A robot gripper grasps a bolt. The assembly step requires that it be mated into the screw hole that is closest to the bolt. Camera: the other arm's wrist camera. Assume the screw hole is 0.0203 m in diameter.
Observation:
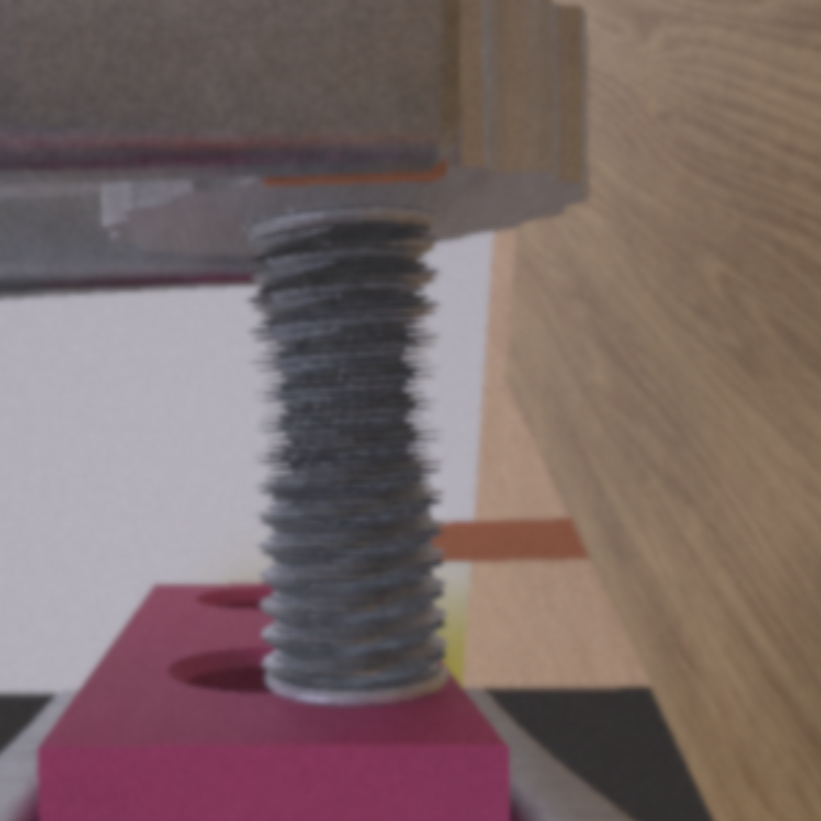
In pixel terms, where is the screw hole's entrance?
(269, 668)

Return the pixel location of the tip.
(355, 683)

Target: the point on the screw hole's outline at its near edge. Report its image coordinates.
(266, 688)

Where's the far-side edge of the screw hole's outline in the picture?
(272, 650)

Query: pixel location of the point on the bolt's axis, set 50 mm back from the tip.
(338, 205)

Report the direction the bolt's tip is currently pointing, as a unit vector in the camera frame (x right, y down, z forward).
[0.05, 0.99, 0.12]

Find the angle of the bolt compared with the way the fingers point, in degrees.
88°

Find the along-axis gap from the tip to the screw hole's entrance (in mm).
0 mm

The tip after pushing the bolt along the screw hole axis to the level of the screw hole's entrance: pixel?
(355, 687)

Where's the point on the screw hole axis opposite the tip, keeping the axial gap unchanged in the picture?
(269, 664)

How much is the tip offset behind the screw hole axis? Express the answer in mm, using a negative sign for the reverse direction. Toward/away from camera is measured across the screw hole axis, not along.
-10

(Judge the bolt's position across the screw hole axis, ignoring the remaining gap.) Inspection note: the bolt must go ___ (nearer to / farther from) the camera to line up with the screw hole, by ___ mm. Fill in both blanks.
Farther from, 10 mm

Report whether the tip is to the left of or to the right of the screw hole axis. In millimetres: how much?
right, 9 mm
